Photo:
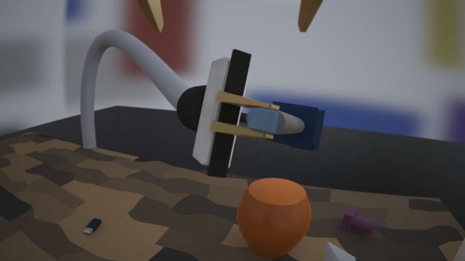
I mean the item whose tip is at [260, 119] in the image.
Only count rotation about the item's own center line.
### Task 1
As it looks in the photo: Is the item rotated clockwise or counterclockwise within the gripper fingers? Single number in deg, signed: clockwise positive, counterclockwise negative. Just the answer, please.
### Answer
-1
